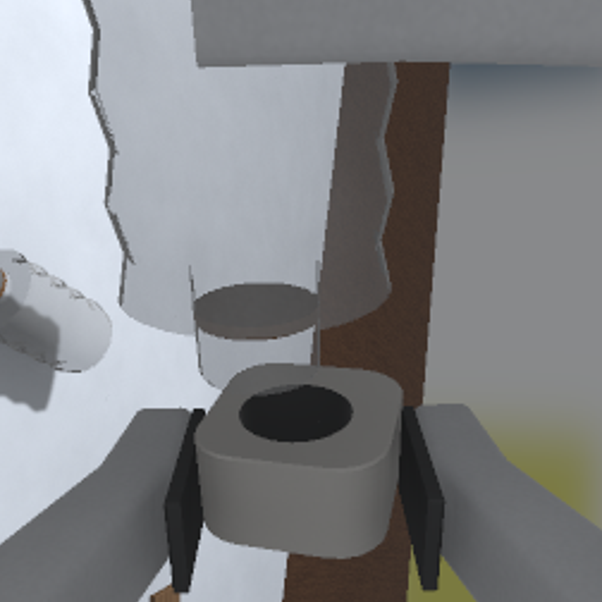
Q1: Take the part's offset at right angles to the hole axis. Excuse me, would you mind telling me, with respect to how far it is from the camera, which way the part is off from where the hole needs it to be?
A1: Too near the camera
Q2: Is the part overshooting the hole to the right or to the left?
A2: left
